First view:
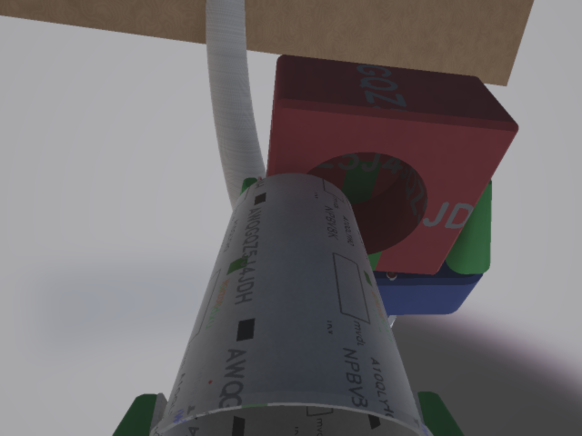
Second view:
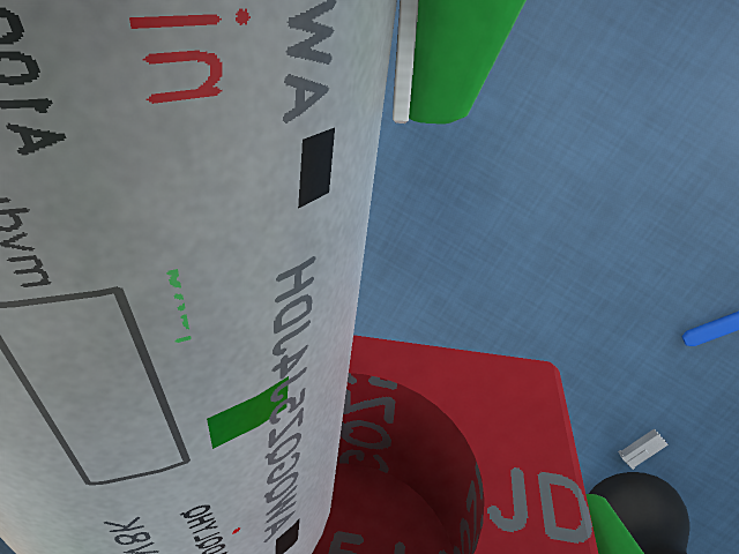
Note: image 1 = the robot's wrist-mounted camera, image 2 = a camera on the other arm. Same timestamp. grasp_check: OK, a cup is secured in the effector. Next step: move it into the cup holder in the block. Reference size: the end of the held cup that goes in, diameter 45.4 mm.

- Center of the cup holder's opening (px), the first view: [356, 210]
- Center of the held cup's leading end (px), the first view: [292, 222]
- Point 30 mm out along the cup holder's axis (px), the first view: [369, 274]
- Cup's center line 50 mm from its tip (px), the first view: [292, 340]
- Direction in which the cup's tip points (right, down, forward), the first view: [0.01, -0.65, 0.76]
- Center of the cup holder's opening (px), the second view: [339, 475]
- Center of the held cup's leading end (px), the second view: [199, 490]
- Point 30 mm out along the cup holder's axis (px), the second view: [341, 352]
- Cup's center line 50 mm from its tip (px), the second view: [133, 228]
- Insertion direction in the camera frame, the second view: [-0.04, 0.82, 0.57]
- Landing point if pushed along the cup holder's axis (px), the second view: [200, 493]
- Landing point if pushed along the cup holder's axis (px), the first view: [292, 221]
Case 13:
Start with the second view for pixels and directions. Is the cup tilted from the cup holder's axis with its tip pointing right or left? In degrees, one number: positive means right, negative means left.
0
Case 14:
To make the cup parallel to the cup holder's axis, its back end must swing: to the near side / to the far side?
Near side
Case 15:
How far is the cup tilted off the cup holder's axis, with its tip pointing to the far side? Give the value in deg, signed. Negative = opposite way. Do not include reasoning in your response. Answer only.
-2
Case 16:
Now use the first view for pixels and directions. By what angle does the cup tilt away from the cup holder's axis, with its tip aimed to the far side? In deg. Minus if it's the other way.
+2
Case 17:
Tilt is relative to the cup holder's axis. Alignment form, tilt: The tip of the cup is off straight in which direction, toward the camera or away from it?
The tip is off straight by 2° away from the camera.
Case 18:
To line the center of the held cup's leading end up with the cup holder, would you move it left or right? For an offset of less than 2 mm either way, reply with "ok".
Right
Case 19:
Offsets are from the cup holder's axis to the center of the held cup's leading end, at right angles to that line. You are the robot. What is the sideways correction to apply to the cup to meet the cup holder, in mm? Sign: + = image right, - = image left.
+24.0 mm
